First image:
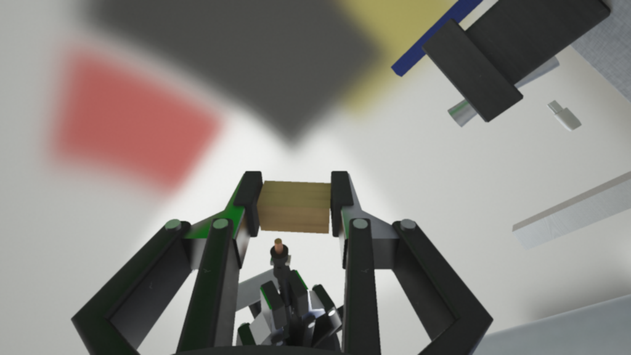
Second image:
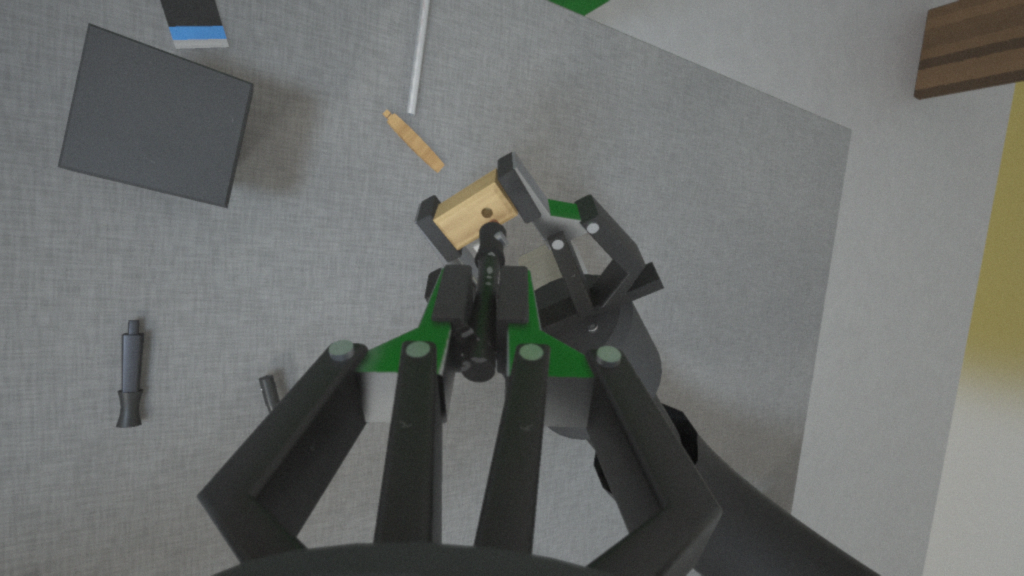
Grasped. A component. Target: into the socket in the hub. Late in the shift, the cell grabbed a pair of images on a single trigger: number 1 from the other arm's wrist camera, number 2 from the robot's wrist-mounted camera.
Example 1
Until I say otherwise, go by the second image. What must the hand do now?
Shift the component 2.9 mm to the left and 3.0 mm further from the camera. Then slide it straight in.
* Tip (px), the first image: [278, 240]
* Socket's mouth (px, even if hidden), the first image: [284, 221]
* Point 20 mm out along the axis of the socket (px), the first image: [287, 249]
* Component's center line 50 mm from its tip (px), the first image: [285, 297]
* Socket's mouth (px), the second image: [487, 212]
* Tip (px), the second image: [493, 223]
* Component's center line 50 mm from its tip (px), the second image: [484, 313]
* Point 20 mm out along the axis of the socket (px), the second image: [483, 238]
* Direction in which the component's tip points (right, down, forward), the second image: [0.02, -0.57, 0.82]
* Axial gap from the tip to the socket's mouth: 14.1 mm
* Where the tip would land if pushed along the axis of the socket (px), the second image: [495, 206]
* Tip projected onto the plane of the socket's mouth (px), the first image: [275, 220]
